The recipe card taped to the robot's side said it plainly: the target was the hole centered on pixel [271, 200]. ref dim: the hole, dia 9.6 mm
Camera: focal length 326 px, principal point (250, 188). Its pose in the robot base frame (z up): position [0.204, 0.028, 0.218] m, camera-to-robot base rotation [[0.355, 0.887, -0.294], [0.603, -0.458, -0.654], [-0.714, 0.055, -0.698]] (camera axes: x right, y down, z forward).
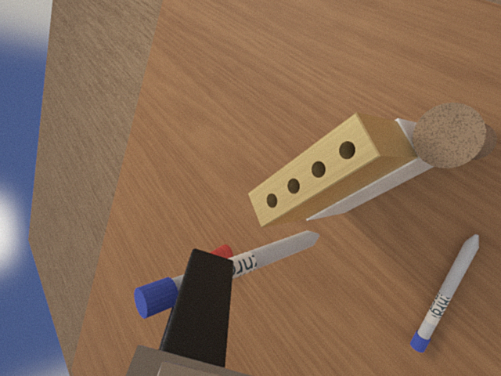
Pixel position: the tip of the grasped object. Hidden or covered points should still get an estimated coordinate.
(317, 235)

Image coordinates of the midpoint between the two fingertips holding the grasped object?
(203, 279)

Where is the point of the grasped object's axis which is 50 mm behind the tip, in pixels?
(249, 261)

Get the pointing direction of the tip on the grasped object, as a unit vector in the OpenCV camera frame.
[0.74, -0.14, 0.65]

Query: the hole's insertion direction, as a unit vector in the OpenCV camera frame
[0.71, -0.06, 0.70]

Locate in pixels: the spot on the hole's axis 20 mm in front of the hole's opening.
(249, 203)

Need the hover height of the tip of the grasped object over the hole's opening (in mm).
8 mm

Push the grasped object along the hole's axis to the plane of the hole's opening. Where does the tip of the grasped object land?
(326, 232)

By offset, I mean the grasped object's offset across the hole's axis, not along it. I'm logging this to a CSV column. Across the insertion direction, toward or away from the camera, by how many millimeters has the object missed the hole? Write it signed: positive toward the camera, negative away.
36

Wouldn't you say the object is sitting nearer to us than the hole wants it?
Yes

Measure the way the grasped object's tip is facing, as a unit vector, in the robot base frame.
[-0.05, 0.09, -1.00]

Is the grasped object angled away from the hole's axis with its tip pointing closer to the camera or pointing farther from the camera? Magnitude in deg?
closer, 4°

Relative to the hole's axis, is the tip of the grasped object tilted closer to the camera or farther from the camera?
closer

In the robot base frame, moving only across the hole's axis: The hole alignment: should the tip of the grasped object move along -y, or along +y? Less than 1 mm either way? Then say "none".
-y

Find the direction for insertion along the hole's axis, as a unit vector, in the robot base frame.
[0.00, 0.00, -1.00]

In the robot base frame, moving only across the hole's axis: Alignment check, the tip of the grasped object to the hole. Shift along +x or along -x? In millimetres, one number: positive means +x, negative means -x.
-34
